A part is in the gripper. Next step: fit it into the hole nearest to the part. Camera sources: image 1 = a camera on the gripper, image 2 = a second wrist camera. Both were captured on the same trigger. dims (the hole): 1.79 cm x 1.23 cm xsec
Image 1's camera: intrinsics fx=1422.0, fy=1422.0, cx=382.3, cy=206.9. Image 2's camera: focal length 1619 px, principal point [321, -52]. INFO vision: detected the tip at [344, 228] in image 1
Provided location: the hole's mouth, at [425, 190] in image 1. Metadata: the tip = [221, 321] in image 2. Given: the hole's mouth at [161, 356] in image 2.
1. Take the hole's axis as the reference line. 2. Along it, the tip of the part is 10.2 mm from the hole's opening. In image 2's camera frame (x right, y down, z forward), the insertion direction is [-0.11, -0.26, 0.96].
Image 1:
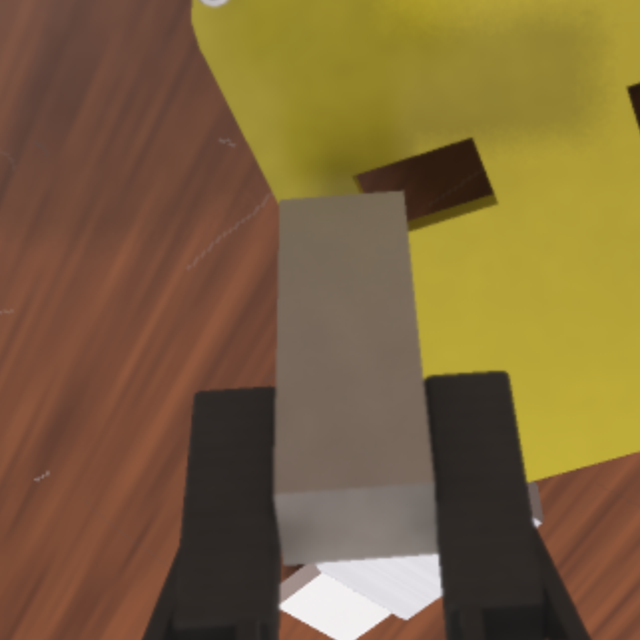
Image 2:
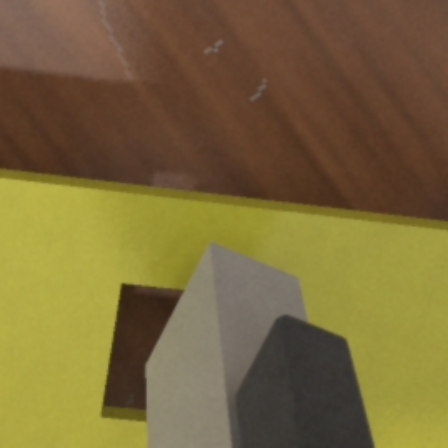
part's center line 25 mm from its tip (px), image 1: [349, 349]
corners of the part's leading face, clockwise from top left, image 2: [209, 241], [298, 277], [233, 398], [145, 364]
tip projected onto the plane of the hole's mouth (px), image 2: [217, 279]
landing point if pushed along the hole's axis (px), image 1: [343, 185]
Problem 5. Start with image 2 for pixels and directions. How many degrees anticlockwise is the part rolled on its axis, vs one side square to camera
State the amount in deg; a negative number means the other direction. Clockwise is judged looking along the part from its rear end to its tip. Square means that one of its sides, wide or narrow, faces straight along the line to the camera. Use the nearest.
-32
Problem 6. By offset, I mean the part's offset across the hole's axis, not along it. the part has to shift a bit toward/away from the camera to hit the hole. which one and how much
away, 9 mm
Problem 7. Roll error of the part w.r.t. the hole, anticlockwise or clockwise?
clockwise
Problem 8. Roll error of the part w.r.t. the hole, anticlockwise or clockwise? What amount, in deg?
17° clockwise
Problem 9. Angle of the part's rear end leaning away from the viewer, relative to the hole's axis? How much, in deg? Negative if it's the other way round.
1
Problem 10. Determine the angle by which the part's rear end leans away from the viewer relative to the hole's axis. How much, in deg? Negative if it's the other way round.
1
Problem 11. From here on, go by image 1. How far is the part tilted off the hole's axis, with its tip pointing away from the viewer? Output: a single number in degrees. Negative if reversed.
1
